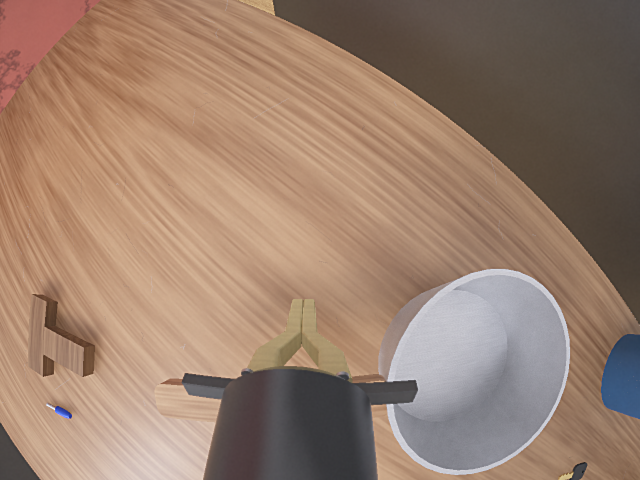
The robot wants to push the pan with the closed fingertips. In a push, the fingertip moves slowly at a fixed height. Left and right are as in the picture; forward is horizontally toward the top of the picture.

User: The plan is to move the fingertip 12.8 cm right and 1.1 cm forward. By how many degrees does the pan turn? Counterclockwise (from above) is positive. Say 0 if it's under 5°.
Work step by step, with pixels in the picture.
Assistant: The push goes from (303, 307) to (518, 279).
In the picture, it goes mostly right.
The center of mass is at (452, 367). Projected to the push's height, it's at (477, 381).
The push's line passes above the center of mass.
Pushing right, above the center of mass, turns it clockwise.
Answer: -31

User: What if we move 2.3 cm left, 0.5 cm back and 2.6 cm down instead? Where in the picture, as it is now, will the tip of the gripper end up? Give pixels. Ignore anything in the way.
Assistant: (269, 313)
